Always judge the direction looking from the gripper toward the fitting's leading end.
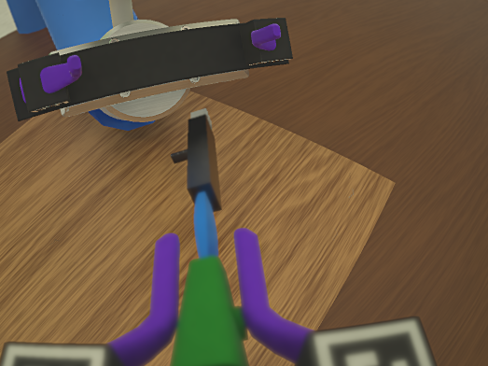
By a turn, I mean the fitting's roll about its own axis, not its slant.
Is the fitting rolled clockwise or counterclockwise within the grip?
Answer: Counterclockwise
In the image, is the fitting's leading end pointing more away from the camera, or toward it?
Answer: Away
